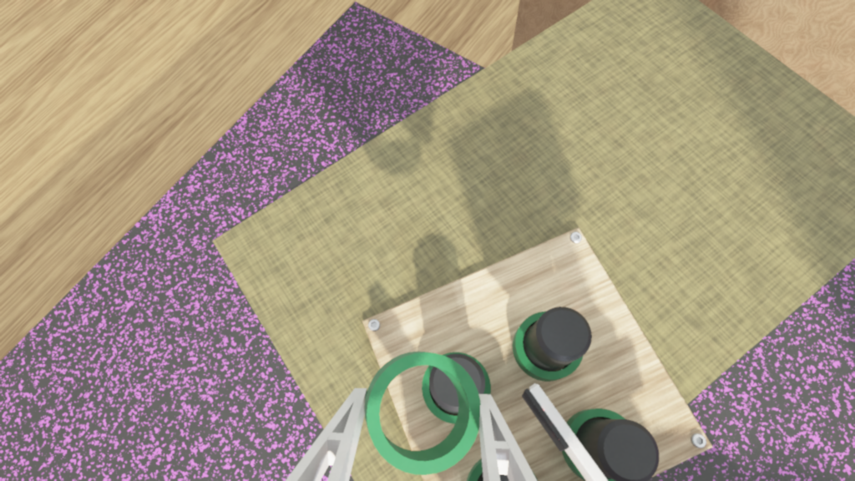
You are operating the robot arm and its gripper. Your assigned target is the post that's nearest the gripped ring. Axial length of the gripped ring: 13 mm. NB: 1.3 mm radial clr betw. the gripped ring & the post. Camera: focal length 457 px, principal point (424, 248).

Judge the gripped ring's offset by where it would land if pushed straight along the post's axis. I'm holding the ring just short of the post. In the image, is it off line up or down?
down

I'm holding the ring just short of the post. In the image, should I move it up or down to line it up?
up

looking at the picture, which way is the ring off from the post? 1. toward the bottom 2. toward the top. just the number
1

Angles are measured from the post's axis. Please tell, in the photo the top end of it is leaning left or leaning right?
right

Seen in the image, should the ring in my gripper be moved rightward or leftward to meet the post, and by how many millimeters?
Rightward, 13.4 mm

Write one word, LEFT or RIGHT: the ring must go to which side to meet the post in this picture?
RIGHT

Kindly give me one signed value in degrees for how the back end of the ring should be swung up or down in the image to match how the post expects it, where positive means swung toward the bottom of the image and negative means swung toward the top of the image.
-9°

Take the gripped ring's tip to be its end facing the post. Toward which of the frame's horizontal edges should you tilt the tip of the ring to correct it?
Toward the bottom edge

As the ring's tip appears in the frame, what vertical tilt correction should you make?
Tip tilted down
